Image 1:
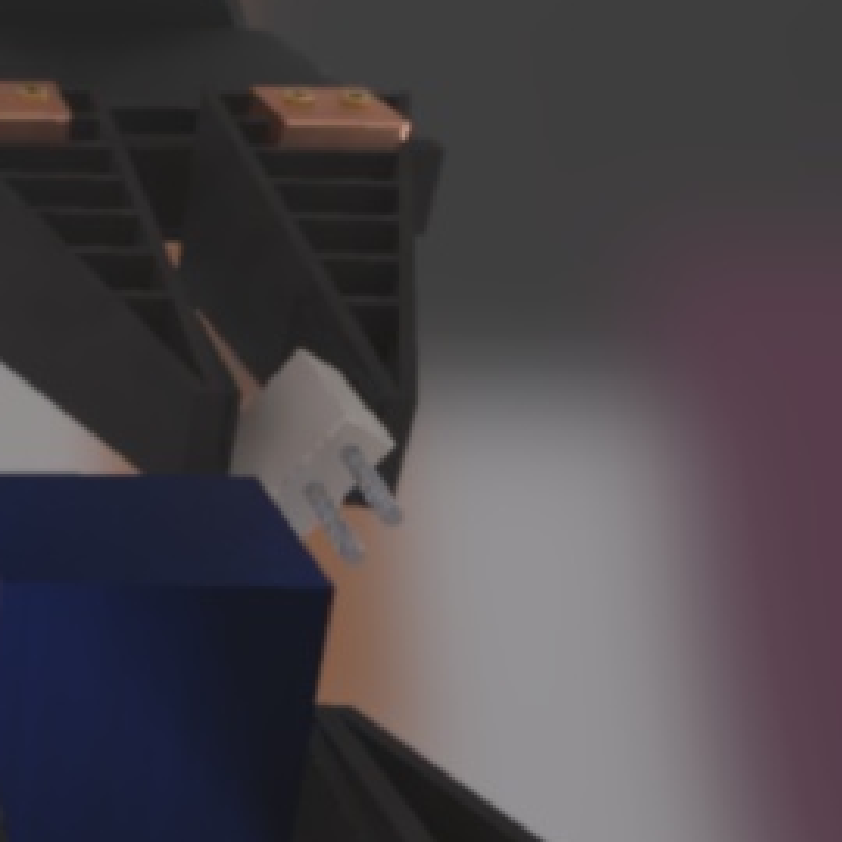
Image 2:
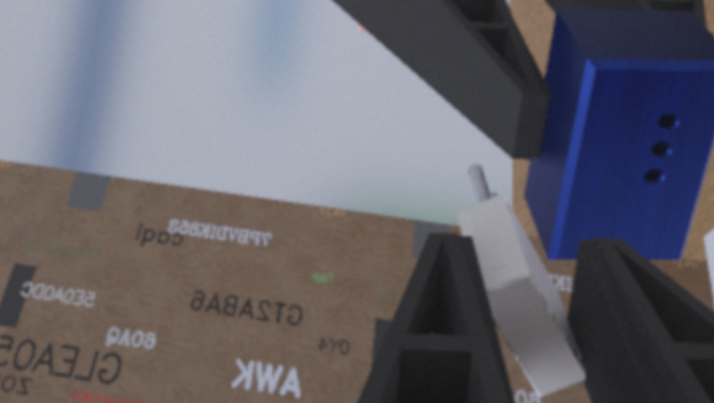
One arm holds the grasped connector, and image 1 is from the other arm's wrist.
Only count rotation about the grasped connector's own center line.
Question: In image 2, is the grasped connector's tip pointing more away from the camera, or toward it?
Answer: away
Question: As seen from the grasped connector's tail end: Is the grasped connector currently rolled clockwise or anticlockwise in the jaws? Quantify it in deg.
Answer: 31 degrees anticlockwise
